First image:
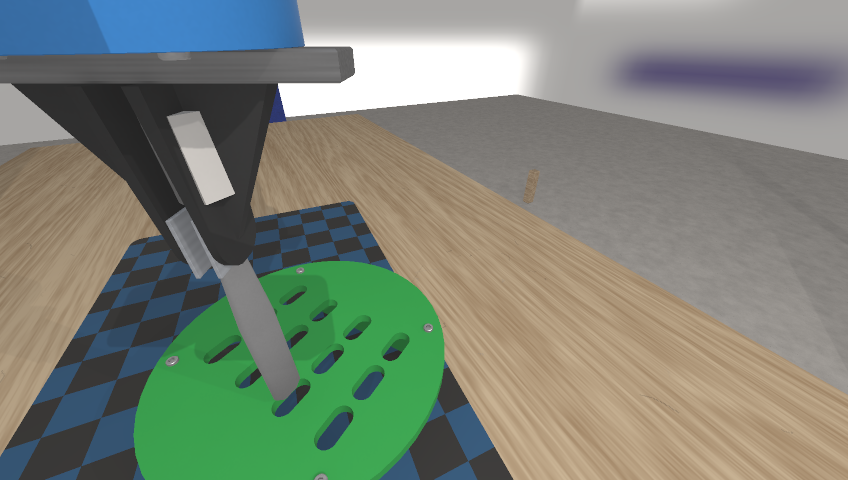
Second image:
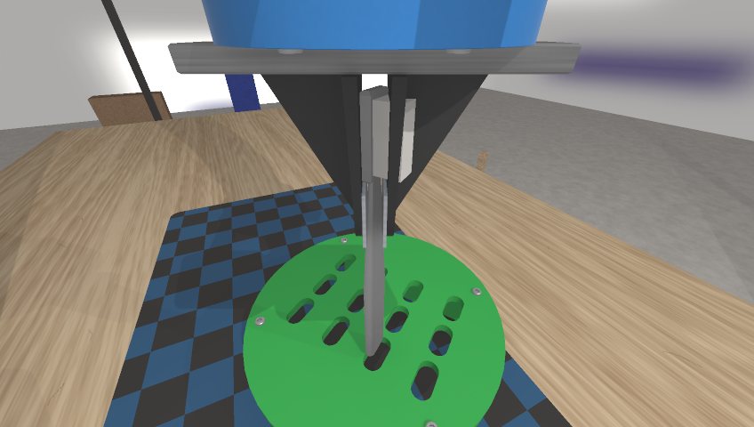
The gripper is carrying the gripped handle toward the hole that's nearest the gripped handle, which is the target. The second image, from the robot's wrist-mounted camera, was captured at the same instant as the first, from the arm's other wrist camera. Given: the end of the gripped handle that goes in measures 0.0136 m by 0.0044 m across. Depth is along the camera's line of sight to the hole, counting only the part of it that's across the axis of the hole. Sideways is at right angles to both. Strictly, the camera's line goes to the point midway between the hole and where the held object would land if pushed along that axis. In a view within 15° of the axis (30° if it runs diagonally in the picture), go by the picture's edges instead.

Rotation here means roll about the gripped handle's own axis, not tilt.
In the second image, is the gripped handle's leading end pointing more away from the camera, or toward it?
away
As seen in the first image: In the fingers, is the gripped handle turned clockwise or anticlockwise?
clockwise
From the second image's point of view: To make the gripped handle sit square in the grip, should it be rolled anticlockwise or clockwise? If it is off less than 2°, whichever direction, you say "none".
anticlockwise
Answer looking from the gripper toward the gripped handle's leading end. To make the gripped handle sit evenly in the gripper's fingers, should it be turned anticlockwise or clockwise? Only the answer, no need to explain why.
anticlockwise
